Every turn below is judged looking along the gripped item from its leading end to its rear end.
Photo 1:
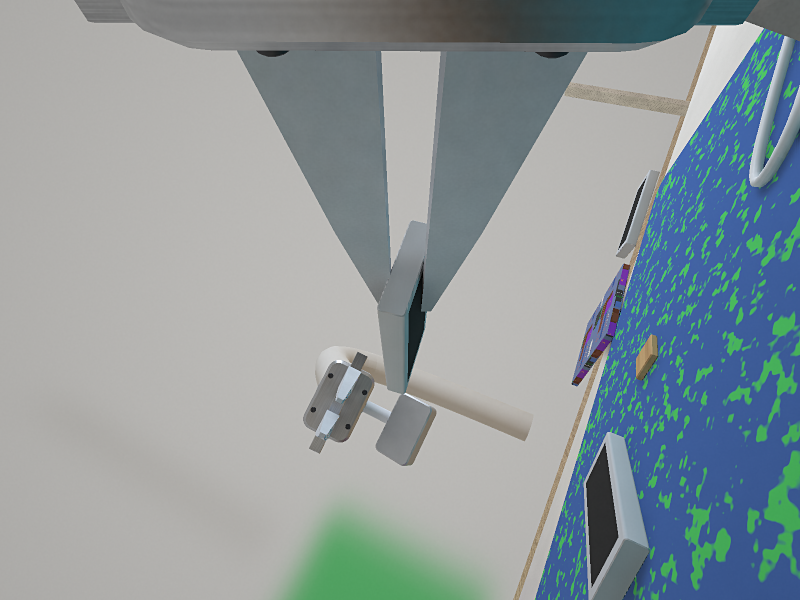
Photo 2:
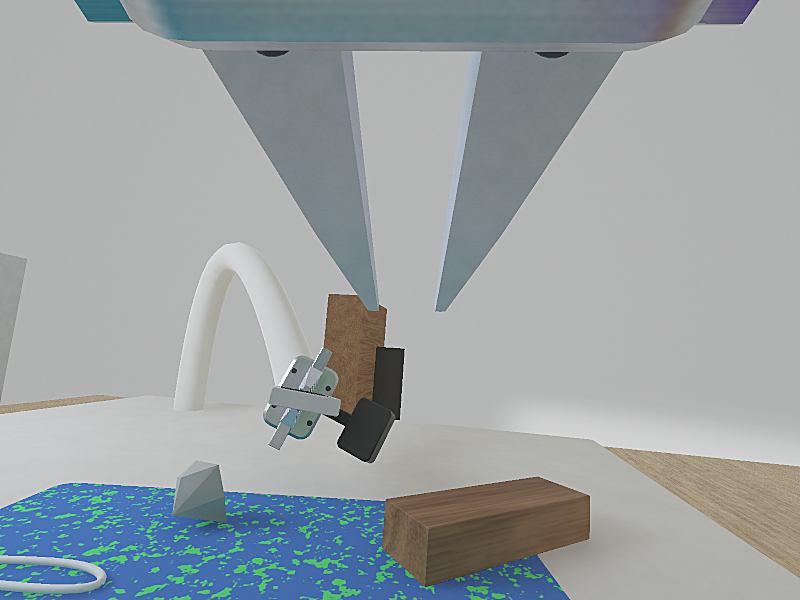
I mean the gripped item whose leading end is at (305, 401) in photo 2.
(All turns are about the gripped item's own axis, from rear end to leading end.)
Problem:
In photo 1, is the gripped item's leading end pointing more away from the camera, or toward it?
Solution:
away
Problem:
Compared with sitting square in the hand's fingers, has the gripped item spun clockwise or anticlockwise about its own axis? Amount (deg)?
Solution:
anticlockwise, 16.1 deg
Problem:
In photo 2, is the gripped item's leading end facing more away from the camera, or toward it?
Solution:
toward
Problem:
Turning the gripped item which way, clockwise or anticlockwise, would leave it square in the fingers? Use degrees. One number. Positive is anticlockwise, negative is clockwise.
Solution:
-16.1
